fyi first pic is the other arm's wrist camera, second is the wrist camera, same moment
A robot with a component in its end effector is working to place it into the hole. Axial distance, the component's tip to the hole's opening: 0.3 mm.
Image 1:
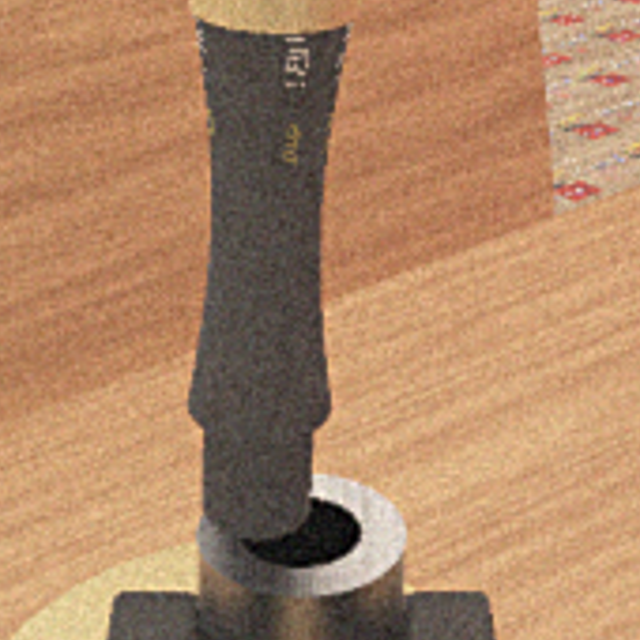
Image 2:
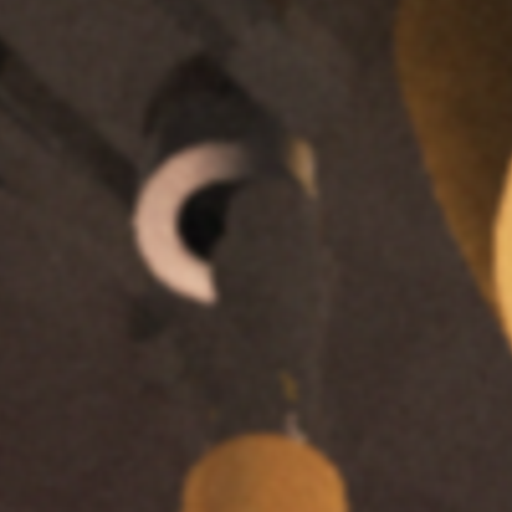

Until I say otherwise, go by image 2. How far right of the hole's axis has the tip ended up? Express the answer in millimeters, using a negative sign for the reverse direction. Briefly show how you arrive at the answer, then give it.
Tip at (274, 218), hole at (226, 224)
Gap along the axis ≈ 0.3 mm
Pushed straight in, it lands at (274, 216)
Its miss has a component of 48.3 px right
Scale that way ≈ 10.05 px/mm
Offset = 48.3 / 10.05 = 4.8 mm
Answer: 4.8
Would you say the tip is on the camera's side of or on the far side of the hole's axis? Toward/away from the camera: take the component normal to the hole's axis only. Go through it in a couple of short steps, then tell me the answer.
Image 2: tip at (274, 218), hole at (226, 224)
Image 1: tip at (255, 508), hole at (301, 531)
Let g be the gap along the axis, d the offset away from image 2's camera, and s the offset to the right in image 2
s ≈ 4.8 mm
In image 2 it looks -0.6 mm out along the axis: 0.49 g + 0.87 d - 0.02 s = -0.6
In image 1 it looks 1.9 mm out along the axis: 0.82 g + 0.4 d + 0.4 s = 1.9
Solving: g = 0.4 mm, d = -0.8 mm
Answer: Camera's side
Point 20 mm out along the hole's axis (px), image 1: (301, 320)
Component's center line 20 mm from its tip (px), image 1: (263, 302)
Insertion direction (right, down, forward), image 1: [0.00, 0.93, 0.36]
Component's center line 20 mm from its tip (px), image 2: (270, 329)
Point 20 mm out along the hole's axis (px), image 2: (226, 331)
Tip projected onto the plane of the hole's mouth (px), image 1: (255, 511)
